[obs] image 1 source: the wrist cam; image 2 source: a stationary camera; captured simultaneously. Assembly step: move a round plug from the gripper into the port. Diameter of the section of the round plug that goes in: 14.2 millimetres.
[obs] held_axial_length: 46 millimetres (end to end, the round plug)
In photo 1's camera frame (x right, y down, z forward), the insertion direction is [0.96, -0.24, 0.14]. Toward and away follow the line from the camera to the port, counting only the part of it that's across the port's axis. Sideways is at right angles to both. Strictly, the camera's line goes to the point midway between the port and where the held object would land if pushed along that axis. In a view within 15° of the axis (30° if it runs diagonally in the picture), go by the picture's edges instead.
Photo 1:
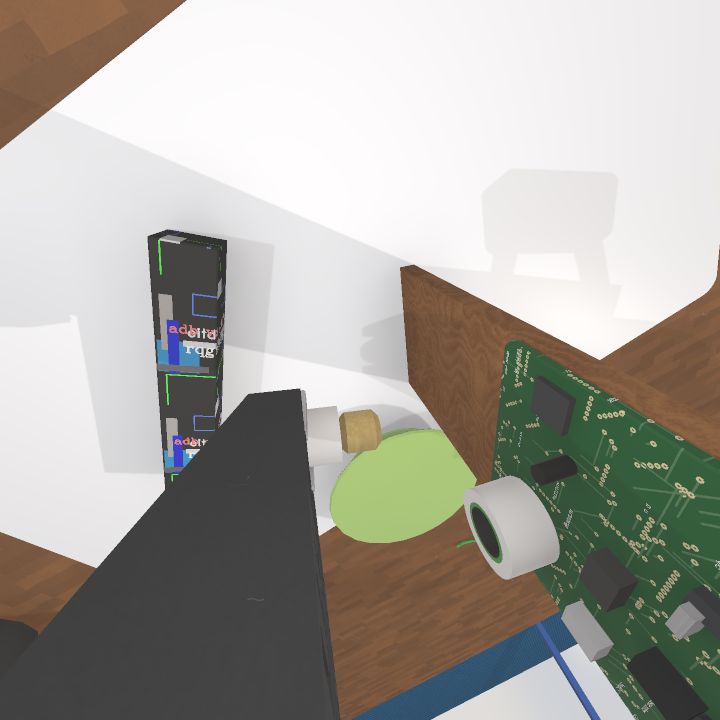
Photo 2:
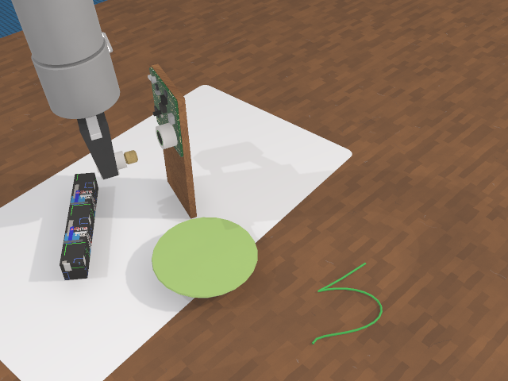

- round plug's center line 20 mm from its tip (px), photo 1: (322, 435)

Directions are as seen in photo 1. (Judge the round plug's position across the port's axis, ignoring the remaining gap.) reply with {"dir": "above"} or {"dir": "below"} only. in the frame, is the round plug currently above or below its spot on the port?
{"dir": "above"}

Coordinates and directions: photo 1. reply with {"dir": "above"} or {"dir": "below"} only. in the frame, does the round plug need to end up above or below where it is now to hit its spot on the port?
{"dir": "below"}
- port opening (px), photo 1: (484, 531)
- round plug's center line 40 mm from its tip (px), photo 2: (101, 165)
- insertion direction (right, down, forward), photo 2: [0.89, -0.31, 0.34]
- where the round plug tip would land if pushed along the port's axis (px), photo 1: (437, 411)
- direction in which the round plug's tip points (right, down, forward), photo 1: [0.99, -0.10, 0.13]
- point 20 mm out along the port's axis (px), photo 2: (142, 143)
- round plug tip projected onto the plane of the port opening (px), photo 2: (155, 149)

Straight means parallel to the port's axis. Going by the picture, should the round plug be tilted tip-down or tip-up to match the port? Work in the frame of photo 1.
tip-up
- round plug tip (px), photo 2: (136, 155)
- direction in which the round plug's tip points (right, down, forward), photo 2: [0.93, -0.29, 0.20]
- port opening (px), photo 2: (159, 137)

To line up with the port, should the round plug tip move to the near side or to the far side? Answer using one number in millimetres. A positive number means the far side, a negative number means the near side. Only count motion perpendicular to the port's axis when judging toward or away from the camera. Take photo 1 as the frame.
-1

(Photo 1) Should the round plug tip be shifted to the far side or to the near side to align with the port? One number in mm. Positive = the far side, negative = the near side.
-1
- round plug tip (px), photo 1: (378, 428)
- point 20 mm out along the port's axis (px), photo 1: (425, 552)

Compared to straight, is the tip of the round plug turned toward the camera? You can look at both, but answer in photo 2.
Yes

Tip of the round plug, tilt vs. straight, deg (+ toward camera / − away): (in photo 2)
8°

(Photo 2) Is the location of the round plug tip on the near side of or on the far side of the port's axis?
far side

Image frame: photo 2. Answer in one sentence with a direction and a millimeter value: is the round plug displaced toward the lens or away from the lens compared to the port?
It is displaced 38 mm away from the lens.
